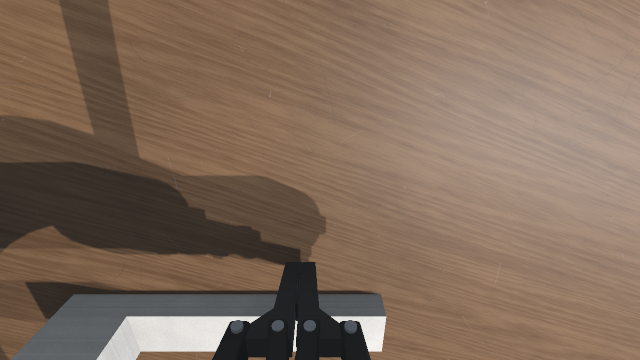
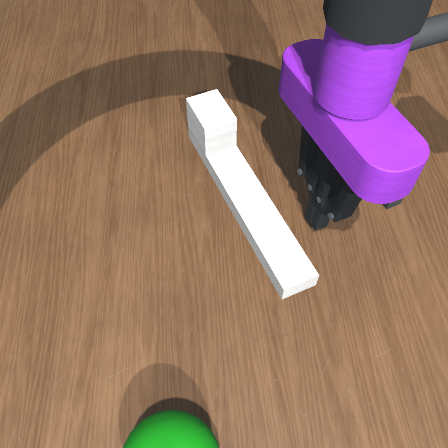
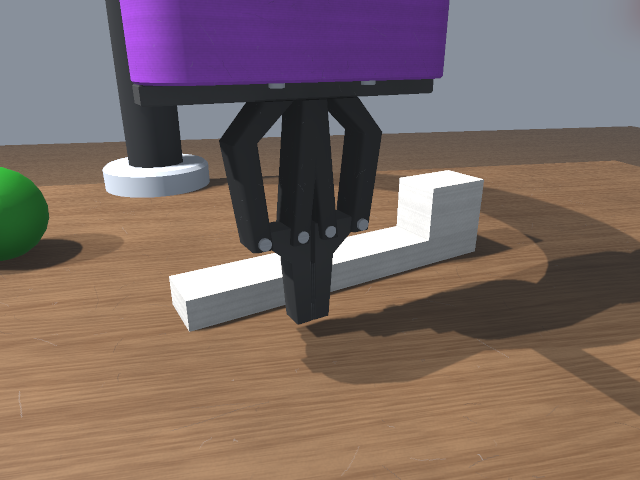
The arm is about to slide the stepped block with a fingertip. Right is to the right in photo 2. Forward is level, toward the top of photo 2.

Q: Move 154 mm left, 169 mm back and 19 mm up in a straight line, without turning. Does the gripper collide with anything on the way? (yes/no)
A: yes
